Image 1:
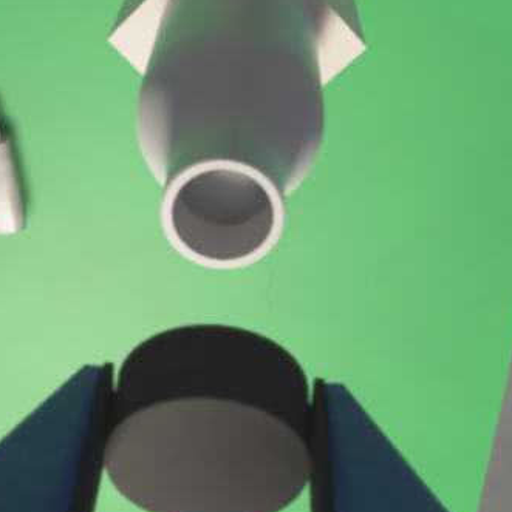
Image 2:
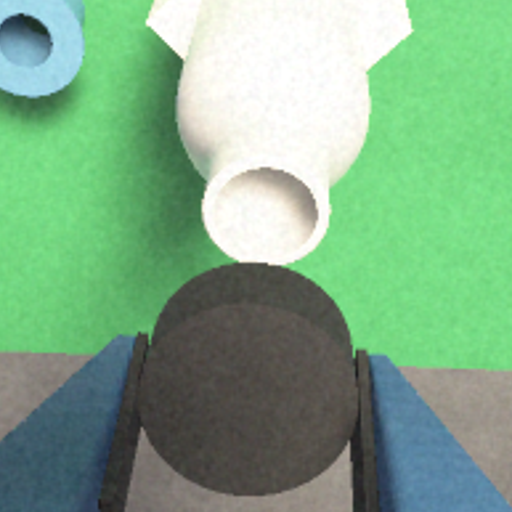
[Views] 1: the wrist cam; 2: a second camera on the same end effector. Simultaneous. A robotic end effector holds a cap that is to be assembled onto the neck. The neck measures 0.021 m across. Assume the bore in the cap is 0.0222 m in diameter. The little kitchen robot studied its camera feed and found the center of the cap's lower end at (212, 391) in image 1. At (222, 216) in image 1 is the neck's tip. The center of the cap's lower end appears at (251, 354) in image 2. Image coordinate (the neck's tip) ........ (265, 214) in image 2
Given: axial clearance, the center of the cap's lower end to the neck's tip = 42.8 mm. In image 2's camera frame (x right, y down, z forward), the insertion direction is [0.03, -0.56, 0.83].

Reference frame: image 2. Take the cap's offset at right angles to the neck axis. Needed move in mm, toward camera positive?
-3.8 mm
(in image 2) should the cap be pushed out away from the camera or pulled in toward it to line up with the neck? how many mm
pushed out away from the camera, 3.8 mm
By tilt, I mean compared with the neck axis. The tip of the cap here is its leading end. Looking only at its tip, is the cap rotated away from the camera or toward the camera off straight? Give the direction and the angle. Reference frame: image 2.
Away from the camera, 10°
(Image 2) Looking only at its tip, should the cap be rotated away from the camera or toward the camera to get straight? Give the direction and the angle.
Toward the camera, 10°
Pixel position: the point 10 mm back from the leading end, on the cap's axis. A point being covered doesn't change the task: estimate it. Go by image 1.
(208, 449)
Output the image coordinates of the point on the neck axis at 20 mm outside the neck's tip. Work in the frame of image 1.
(217, 278)
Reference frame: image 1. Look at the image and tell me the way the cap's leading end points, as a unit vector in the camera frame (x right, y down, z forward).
[0.04, -0.70, 0.72]
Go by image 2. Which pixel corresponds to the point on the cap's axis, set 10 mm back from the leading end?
(248, 392)
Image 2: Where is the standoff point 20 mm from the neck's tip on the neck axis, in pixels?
(261, 281)
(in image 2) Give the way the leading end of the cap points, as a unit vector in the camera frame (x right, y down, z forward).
[0.02, -0.40, 0.91]
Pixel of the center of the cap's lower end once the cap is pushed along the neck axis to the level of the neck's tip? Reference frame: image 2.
(263, 193)
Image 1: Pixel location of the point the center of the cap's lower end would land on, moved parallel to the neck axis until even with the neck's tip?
(224, 236)
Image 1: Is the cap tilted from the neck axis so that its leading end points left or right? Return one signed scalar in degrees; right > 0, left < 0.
0
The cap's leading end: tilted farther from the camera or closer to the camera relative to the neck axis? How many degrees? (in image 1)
Closer, 10 deg
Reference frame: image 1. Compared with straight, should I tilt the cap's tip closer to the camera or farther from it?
Farther from the camera.
